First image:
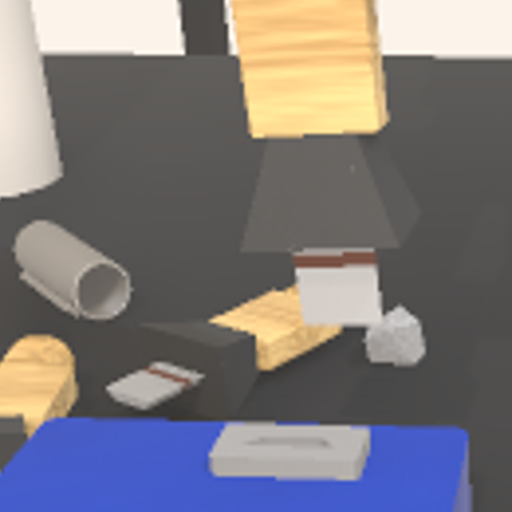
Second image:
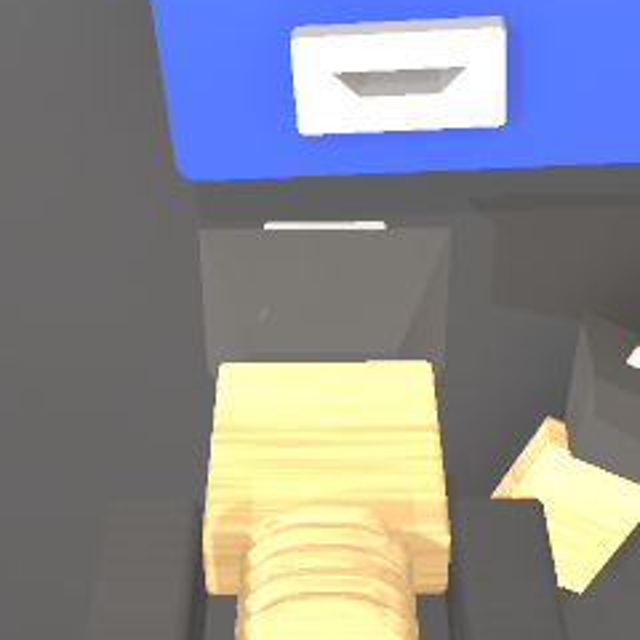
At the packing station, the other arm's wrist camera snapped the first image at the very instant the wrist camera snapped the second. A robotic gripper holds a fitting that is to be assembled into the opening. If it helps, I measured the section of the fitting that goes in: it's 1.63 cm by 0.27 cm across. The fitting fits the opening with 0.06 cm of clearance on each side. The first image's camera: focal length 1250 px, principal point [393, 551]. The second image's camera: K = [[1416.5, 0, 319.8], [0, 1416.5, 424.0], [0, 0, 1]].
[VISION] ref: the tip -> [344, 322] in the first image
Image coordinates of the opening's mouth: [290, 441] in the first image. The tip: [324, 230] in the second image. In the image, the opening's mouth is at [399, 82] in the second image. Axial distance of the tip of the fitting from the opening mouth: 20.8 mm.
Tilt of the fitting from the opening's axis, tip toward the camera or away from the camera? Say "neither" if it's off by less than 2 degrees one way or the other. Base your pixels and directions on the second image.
neither

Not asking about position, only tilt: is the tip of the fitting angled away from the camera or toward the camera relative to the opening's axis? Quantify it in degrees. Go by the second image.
0 degrees

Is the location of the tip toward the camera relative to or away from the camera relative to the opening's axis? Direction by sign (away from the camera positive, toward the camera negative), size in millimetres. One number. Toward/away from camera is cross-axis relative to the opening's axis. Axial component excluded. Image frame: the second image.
+12.9

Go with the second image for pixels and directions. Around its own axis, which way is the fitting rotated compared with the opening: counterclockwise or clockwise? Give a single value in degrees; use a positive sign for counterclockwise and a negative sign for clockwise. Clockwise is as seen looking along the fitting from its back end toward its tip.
-4

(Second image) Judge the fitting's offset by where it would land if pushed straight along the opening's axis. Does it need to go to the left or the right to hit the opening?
right

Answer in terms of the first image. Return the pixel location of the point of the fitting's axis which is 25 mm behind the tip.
[328, 197]

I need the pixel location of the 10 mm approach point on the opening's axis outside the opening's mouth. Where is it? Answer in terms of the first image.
[285, 396]

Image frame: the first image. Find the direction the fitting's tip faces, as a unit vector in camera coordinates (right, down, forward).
[0.10, 0.85, 0.52]

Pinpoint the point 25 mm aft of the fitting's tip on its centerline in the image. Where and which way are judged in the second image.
[325, 331]

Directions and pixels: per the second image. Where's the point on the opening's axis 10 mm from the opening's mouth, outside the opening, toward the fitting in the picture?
[398, 112]

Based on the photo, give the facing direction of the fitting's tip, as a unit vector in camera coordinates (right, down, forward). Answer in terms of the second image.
[0.00, -0.60, 0.80]

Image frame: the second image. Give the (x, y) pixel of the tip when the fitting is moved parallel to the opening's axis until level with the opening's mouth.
[332, 160]

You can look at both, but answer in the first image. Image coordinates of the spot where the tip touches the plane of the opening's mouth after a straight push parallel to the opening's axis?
[351, 416]
